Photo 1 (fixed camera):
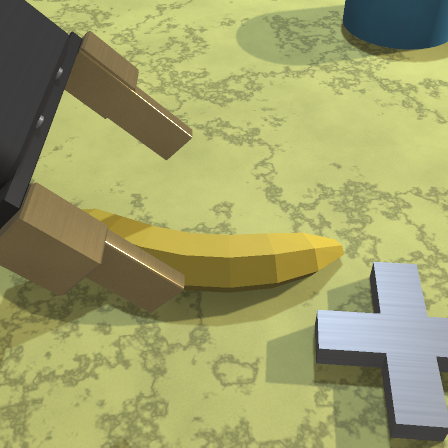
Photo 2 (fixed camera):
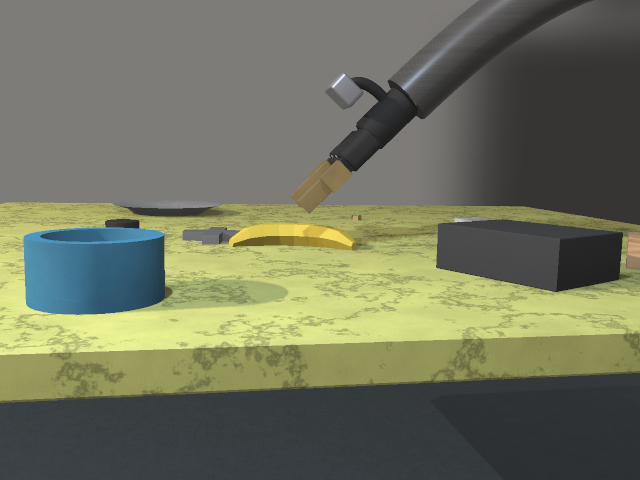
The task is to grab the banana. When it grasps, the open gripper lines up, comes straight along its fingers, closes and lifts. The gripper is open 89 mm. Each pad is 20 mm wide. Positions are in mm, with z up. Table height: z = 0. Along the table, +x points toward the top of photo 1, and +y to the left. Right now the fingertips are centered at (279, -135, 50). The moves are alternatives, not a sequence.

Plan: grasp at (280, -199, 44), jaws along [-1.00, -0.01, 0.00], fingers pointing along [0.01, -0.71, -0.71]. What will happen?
The fingers miss it, and close on air.

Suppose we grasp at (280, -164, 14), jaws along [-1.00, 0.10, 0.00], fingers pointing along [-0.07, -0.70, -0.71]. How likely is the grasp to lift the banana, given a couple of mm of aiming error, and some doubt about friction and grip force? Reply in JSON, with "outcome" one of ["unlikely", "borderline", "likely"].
{"outcome": "likely"}

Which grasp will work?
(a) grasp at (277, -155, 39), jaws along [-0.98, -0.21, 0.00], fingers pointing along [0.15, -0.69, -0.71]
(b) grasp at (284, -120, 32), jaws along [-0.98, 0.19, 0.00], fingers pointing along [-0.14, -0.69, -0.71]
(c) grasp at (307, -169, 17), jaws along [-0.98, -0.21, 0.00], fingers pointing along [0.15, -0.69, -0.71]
(c)

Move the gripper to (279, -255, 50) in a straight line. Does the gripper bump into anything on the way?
No.

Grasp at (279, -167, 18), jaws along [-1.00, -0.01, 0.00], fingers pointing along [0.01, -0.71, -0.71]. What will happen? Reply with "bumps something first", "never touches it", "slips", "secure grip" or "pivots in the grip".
secure grip

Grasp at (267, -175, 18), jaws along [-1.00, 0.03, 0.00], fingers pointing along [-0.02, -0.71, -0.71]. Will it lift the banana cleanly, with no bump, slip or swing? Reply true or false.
true

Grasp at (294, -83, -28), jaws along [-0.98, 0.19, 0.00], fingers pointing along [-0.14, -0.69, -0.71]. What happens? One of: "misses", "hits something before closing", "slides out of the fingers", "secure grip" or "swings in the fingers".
hits something before closing
